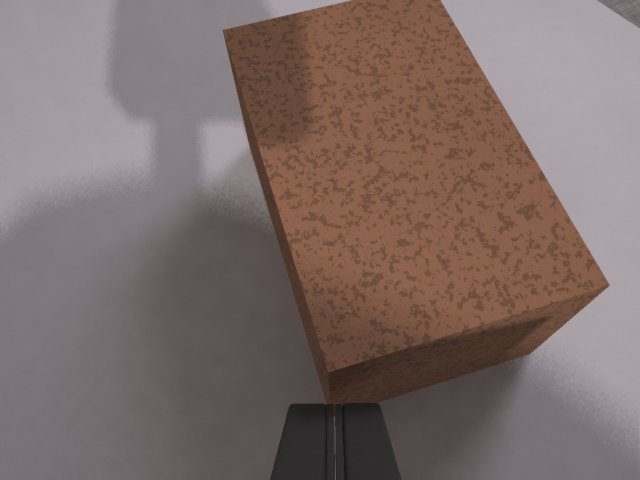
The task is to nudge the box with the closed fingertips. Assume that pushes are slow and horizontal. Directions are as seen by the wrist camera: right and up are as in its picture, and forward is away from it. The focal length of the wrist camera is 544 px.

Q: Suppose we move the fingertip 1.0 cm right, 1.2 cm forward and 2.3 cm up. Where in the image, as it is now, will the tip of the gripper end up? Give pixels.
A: [376, 310]

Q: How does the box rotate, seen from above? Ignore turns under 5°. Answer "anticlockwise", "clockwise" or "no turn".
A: no turn

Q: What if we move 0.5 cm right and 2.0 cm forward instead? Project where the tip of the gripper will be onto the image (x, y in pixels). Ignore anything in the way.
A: [352, 395]

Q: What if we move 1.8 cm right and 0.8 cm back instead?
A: [421, 436]
